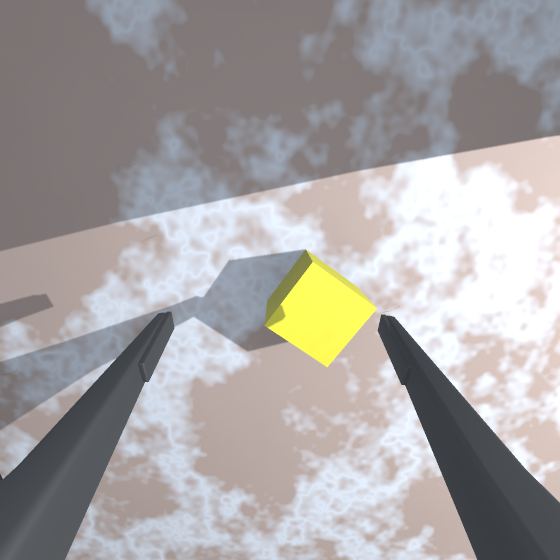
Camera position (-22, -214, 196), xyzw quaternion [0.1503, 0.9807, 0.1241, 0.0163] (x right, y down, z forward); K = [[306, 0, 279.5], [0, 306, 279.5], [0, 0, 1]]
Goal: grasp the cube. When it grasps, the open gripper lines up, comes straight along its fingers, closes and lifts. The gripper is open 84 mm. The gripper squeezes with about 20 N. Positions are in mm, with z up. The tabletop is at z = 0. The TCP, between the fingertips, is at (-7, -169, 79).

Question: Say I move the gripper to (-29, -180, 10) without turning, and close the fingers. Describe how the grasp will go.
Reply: It slips out as the fingers close.

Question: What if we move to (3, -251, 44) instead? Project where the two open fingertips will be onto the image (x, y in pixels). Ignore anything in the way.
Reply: (109, 137) and (294, 141)

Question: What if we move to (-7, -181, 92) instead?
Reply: (148, 304) and (383, 307)

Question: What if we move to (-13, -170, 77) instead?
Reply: (186, 311) and (390, 314)

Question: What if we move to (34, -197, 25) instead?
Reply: (117, 259) and (266, 262)
